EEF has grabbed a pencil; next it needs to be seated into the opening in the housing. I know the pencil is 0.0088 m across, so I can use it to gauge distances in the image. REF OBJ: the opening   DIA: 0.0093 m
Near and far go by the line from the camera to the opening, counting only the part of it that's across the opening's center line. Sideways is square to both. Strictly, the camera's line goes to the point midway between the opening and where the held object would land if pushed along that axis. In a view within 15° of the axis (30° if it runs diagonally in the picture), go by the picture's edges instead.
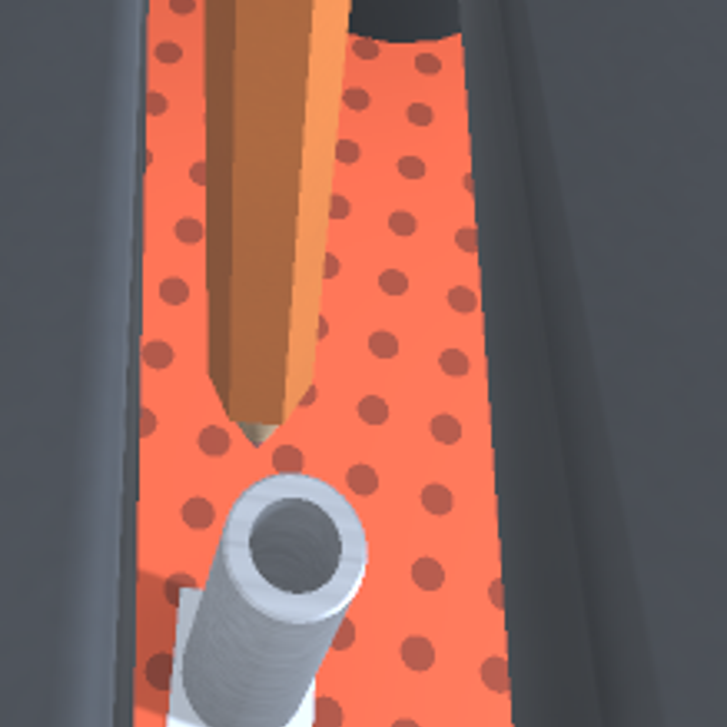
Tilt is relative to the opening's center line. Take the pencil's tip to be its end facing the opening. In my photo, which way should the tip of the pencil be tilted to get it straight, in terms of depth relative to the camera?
Toward the camera
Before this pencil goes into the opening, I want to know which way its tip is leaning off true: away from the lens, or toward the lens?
Away from the lens
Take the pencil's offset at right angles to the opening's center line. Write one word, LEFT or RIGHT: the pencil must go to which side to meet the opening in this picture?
RIGHT
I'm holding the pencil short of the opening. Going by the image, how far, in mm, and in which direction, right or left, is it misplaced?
6.6 mm, left
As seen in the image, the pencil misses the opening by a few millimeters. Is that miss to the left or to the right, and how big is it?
To the left, 6.6 mm
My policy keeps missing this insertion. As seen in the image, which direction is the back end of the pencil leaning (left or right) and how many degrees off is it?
Left, 5 degrees
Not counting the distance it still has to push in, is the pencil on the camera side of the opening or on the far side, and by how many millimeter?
On the camera side, 3.2 mm.
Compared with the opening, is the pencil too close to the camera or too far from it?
Too close
